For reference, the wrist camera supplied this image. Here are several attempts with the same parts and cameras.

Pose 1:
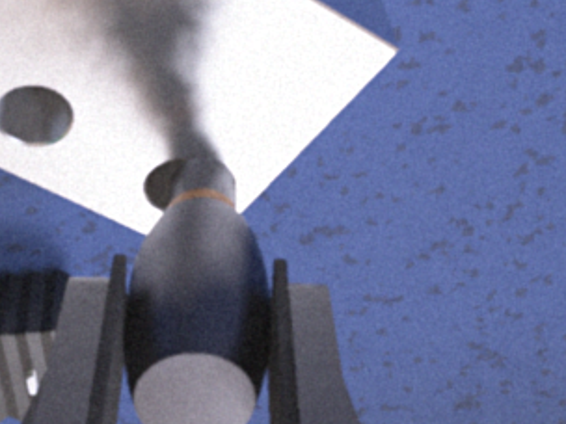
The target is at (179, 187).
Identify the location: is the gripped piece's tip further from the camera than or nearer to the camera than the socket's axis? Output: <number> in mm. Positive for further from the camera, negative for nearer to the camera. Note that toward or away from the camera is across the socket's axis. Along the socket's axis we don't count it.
-1
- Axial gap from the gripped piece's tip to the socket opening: 1 mm

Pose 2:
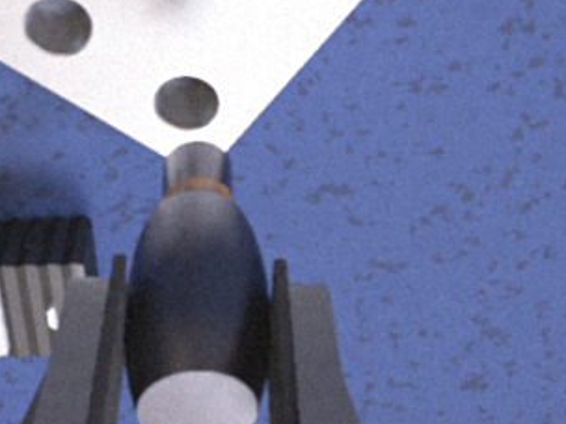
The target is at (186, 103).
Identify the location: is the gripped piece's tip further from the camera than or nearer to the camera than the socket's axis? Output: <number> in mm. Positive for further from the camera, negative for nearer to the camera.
-3
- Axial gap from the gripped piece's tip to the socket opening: 21 mm

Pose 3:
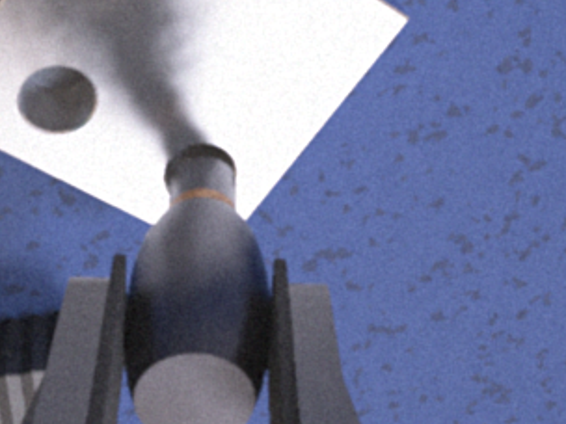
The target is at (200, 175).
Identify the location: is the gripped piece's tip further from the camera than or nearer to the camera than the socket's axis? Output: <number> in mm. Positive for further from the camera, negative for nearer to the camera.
0
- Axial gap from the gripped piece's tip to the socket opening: 2 mm

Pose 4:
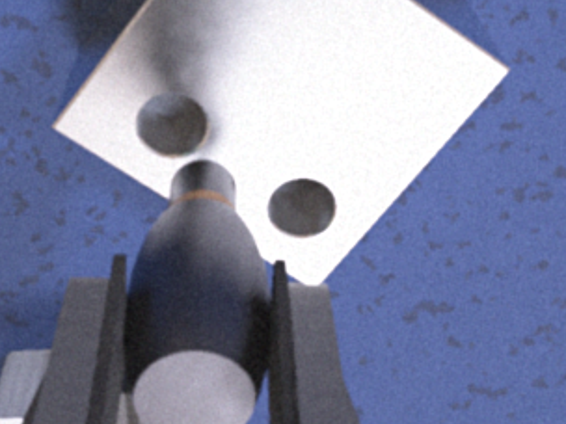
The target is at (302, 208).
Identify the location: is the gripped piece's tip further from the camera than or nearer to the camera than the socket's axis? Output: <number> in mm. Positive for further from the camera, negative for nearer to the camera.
-9
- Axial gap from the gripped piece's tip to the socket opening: 7 mm

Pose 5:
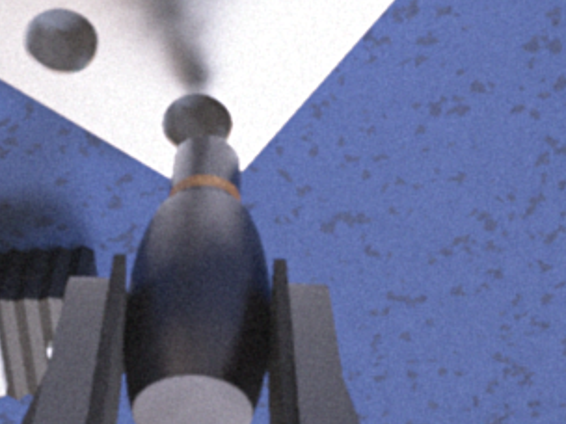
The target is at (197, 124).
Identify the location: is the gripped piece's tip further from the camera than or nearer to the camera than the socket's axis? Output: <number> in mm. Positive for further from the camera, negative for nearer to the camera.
-1
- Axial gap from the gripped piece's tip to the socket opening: 11 mm

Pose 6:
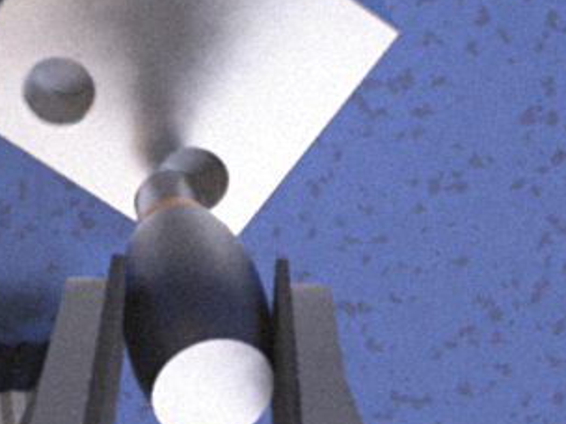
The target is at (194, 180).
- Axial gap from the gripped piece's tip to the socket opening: 6 mm

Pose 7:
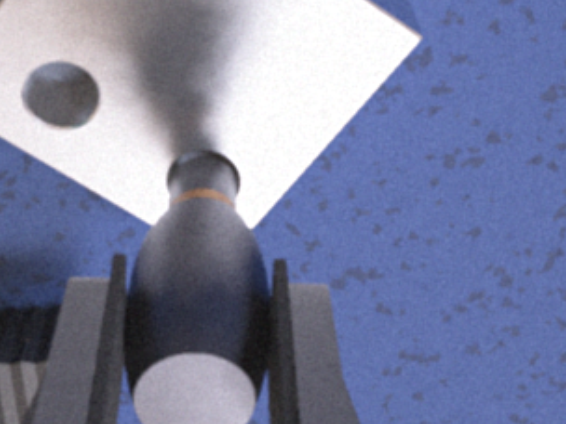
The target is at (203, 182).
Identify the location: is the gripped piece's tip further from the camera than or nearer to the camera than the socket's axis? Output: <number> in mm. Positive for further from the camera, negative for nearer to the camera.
0
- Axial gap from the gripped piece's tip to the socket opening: 1 mm

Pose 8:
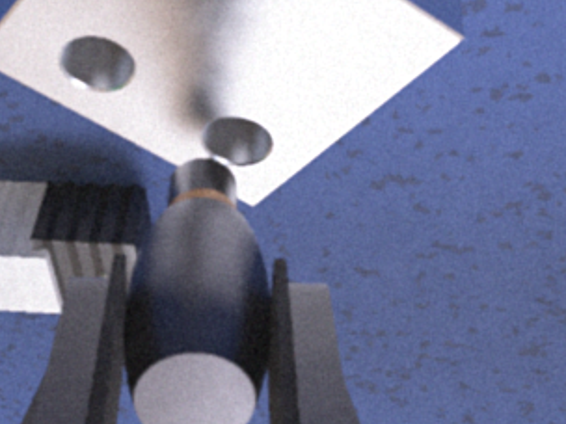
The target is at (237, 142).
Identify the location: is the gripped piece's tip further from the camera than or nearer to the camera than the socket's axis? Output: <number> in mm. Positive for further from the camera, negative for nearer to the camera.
3
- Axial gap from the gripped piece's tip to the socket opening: 7 mm
